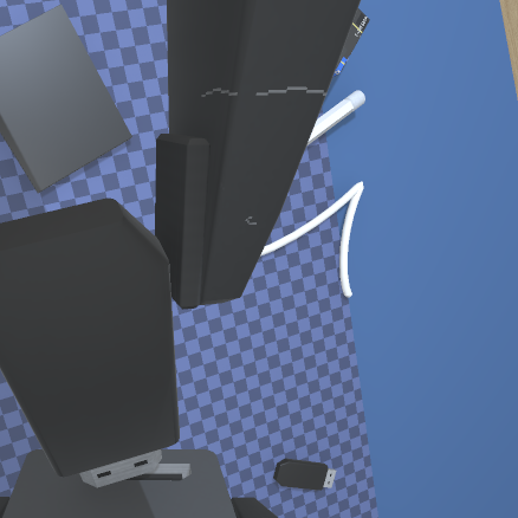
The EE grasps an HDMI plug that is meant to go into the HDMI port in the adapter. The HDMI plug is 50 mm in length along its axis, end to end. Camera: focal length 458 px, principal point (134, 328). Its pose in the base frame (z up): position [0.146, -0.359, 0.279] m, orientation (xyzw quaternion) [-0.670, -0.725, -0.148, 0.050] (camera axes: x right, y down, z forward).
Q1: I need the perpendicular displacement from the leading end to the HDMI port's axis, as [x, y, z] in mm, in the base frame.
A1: [-0.8, 5.3, -0.6]
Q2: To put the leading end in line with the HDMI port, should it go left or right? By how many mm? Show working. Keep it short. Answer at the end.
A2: Leading end at (122, 468), HDMI port at (150, 471)
Gap along the axis ≈ 2.1 mm
Pushed straight in, it lands at (122, 478)
Its miss has a component of 28.3 px left
Scale that way ≈ 5.7 px/mm
Offset = 28.3 / 5.7 = 5.0 mm
Final answer: right, 5.0 mm
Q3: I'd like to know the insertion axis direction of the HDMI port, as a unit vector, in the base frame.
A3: [0.98, 0.13, -0.14]
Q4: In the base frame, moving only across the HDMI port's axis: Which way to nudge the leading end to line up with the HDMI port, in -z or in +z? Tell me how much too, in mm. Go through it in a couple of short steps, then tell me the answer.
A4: Move right ≈ 5.0 mm, along [-0.09, 0.96, 0.28]
Move away from the camera ≈ 2.0 mm, along [-0.17, 0.26, -0.95]
z: 5.0 × 0.28 + 2.0 × -0.95 = -0.5 mm
Final answer: -z, 0.5 mm
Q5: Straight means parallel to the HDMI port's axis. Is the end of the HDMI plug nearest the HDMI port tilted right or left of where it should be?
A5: right
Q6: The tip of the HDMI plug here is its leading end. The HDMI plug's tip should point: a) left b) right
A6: a
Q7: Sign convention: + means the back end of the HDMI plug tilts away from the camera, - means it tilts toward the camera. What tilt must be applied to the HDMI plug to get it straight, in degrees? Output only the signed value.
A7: +31
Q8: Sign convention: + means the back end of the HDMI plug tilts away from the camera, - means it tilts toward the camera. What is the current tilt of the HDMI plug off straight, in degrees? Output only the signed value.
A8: -31
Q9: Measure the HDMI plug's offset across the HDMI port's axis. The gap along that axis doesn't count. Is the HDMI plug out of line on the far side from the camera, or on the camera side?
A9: On the camera side, 2.0 mm.
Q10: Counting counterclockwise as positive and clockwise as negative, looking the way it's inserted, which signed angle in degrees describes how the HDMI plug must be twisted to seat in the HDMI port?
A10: -13°
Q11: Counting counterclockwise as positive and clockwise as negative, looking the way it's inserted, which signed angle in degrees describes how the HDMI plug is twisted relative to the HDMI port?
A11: 13°
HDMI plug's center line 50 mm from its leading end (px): (55, 226)
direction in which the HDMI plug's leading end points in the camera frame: [0.10, 0.67, 0.74]
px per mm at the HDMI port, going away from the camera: 3.3
